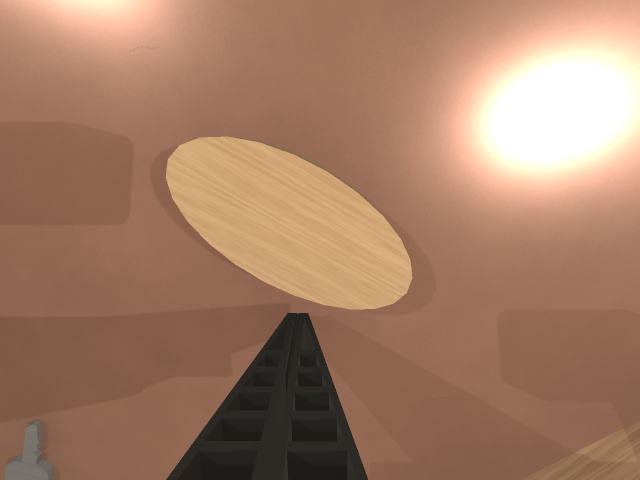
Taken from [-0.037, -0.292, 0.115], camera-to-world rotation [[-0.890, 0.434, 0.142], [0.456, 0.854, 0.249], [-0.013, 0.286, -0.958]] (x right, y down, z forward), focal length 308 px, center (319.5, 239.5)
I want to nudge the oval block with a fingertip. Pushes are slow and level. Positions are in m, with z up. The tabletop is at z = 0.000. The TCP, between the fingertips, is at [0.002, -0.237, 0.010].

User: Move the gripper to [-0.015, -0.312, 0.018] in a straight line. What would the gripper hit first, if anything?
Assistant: The oval block
